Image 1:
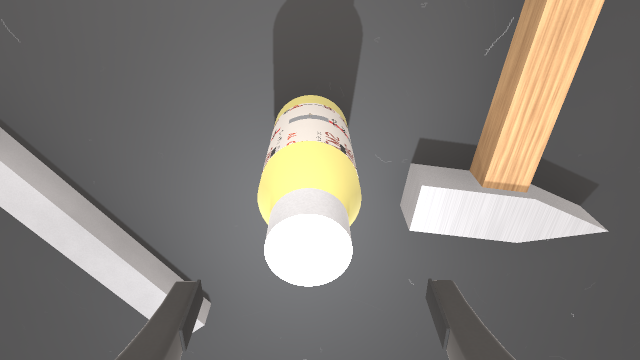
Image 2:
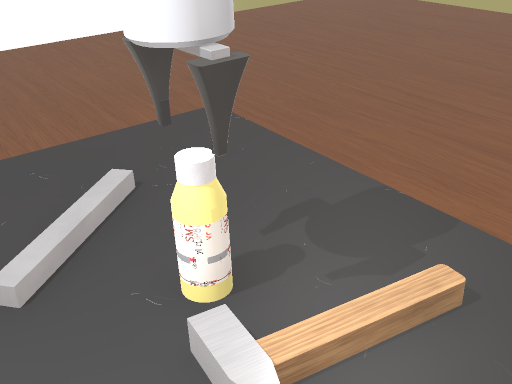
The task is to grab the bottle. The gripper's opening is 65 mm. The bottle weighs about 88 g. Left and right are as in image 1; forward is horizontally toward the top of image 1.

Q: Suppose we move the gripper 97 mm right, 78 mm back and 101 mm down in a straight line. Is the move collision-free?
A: Yes
